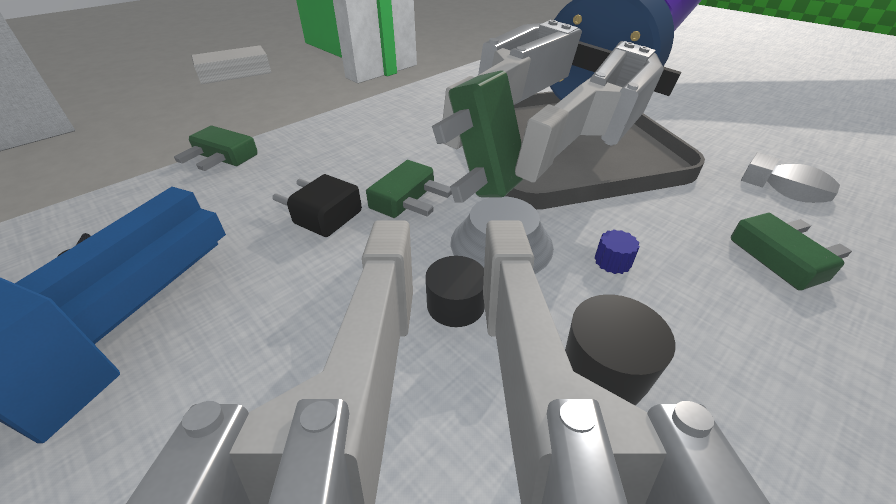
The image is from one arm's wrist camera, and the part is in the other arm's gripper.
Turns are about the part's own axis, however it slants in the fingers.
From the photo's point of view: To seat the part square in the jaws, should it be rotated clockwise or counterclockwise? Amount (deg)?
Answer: 28° clockwise
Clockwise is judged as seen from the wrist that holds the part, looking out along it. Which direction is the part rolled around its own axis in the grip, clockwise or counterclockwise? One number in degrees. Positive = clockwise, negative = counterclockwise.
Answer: 28
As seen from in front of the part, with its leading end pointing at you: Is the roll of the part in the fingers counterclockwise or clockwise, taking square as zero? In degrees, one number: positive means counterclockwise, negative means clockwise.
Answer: 28
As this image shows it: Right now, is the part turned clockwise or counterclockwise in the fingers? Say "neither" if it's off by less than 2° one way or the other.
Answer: counterclockwise
